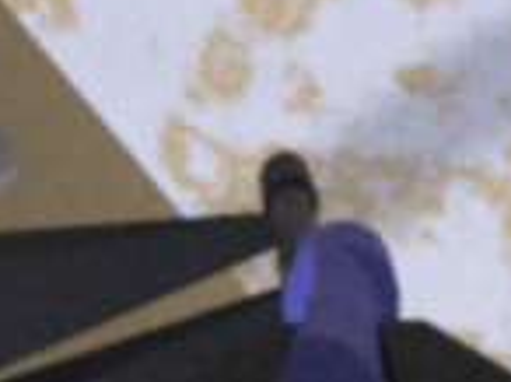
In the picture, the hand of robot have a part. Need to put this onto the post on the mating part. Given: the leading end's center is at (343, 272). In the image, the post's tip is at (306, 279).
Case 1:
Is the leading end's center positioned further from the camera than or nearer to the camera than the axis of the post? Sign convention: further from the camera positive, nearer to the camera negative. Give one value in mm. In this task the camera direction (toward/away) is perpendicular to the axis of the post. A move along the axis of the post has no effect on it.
0
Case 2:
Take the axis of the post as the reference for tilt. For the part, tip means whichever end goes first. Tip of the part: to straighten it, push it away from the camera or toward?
Toward
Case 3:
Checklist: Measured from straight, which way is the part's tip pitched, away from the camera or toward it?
The tip is pitched 6° away from the camera.
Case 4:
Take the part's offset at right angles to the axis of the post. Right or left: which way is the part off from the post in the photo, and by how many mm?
Right, 6 mm
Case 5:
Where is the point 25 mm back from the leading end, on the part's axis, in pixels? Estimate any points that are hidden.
(342, 307)
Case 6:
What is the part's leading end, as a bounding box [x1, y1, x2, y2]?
[293, 220, 393, 324]
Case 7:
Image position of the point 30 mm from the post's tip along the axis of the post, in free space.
(320, 341)
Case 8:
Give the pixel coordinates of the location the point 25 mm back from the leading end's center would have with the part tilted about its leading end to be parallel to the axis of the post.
(361, 321)
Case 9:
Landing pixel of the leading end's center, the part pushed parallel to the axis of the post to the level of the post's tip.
(341, 266)
